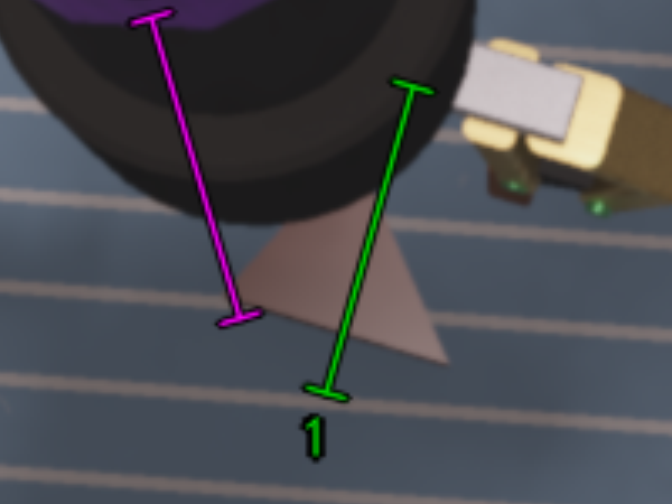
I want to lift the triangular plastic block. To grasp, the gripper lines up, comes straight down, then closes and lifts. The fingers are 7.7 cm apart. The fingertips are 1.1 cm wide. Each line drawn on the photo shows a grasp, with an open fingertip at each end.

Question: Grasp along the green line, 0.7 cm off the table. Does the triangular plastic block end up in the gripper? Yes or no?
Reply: Yes
